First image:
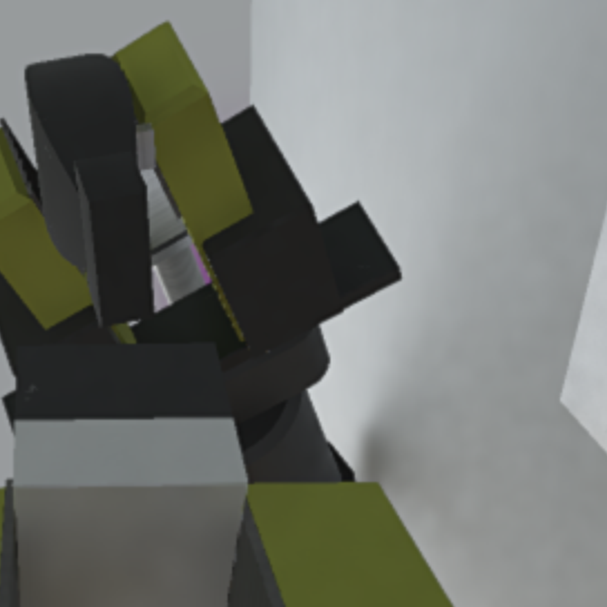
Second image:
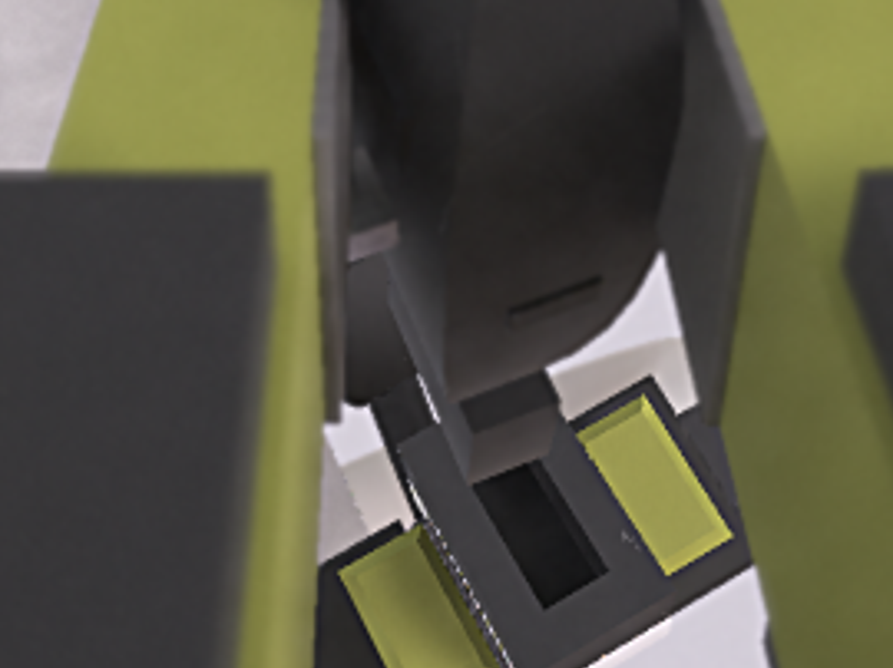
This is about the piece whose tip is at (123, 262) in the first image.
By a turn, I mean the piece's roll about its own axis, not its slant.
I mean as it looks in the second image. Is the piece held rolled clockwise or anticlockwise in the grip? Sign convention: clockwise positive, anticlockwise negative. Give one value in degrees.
-22

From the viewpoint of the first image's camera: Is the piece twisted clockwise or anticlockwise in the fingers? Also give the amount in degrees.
22 deg clockwise

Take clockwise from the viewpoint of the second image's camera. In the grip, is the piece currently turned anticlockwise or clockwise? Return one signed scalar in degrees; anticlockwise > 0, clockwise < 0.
22
